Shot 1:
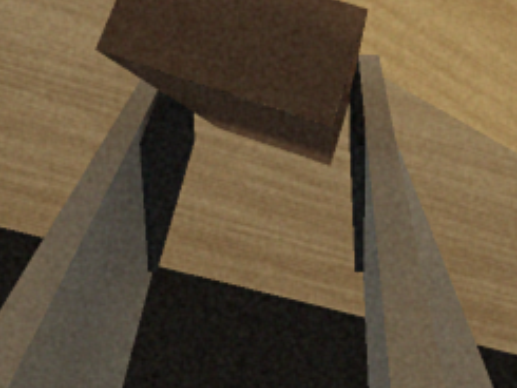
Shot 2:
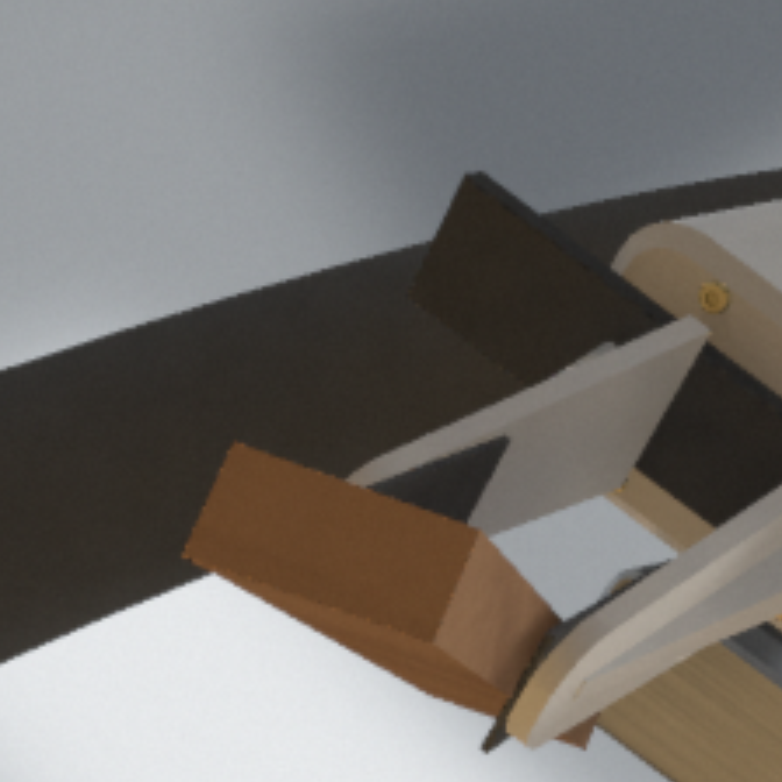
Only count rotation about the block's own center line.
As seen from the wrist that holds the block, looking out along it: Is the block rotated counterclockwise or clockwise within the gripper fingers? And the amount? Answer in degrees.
Clockwise, 18°
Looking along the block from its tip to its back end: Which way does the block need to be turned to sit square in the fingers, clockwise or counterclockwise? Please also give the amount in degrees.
Clockwise, 18°
